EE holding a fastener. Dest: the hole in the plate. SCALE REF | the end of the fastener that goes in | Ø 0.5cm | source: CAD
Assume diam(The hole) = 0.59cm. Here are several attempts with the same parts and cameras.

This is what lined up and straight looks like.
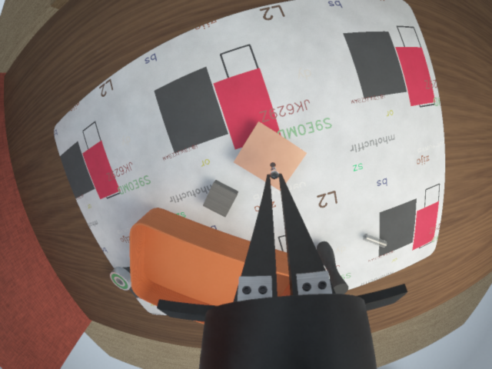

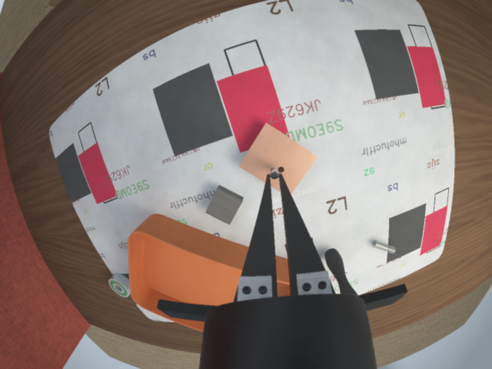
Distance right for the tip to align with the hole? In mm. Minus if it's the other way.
7.5

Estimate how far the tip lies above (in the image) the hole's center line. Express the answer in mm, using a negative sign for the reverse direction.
0.9

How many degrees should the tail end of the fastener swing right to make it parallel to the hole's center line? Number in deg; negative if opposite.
0
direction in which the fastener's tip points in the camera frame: [0.06, -0.33, 0.94]

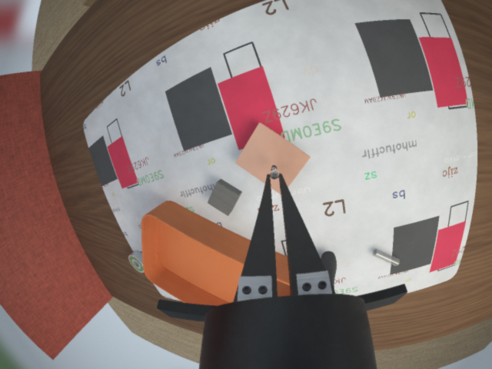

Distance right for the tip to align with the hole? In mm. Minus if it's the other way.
-1.3

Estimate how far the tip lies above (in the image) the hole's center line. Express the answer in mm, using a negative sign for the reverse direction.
1.4

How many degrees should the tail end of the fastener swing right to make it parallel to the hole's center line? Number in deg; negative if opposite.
-13
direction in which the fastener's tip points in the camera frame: [0.06, -0.33, 0.94]

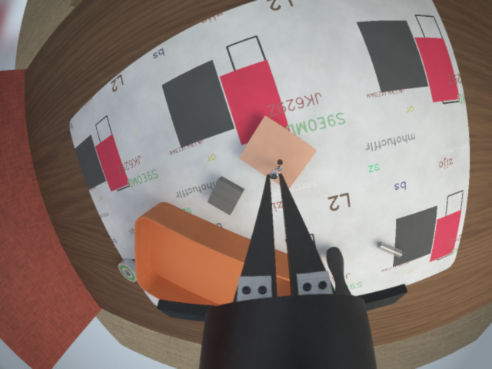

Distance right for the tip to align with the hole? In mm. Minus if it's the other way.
-0.3

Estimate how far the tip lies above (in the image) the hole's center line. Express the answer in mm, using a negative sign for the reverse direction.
-4.3

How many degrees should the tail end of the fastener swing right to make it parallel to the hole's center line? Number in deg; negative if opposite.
11
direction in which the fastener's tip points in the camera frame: [0.37, -0.39, 0.84]

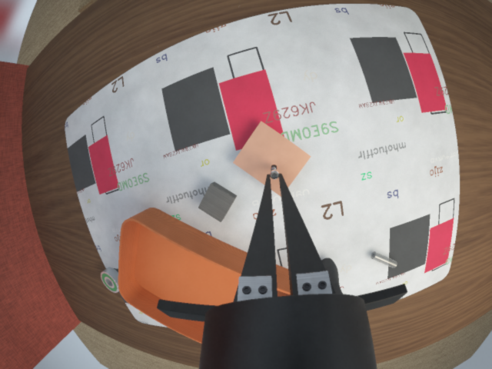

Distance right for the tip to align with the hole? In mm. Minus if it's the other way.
0.3

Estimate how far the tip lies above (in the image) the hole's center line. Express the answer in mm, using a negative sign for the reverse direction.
-1.1

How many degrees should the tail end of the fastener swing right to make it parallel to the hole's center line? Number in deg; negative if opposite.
-4
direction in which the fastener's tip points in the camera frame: [0.06, -0.33, 0.94]

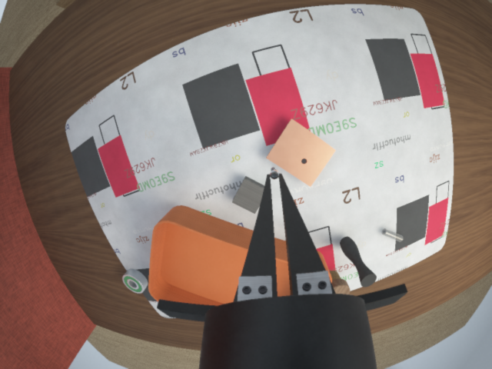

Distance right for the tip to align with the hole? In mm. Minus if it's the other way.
34.5

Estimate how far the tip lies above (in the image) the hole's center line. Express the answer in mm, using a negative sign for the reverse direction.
-4.4

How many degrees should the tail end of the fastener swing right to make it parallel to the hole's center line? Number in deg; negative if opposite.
0
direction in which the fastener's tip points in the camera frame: [0.06, -0.33, 0.94]

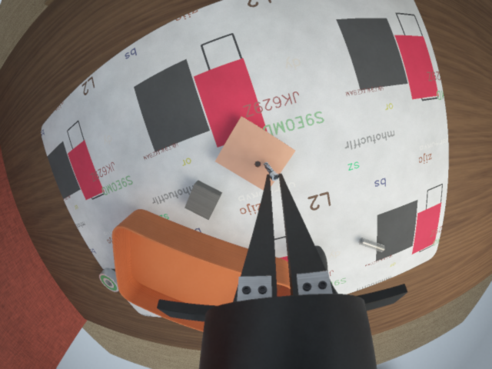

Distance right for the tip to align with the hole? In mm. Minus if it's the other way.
-7.6

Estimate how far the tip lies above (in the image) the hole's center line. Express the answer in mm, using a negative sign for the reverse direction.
0.8

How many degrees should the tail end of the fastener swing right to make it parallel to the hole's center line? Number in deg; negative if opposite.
-24
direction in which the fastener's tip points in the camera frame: [-0.36, -0.64, 0.68]

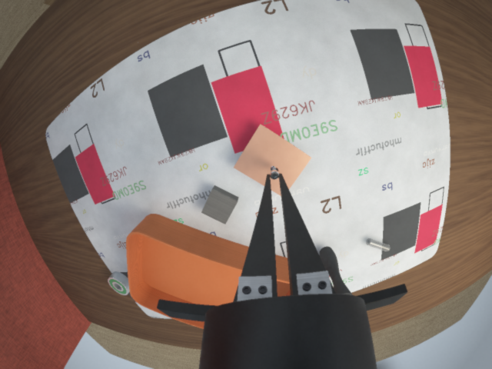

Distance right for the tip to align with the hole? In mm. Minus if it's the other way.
1.6

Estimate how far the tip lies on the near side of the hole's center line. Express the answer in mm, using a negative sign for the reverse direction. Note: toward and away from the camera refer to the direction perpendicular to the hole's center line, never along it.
3.9

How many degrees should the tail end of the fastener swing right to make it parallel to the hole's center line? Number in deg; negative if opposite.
0
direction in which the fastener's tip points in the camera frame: [0.04, -0.39, 0.92]
